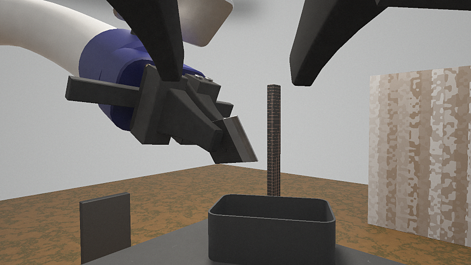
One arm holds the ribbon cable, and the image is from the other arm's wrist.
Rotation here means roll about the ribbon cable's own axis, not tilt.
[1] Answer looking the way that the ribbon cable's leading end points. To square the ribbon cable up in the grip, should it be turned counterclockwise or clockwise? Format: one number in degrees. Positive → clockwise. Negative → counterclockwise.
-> -29

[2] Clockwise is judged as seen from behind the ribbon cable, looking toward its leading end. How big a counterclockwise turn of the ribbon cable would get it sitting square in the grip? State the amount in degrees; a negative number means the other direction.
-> 29
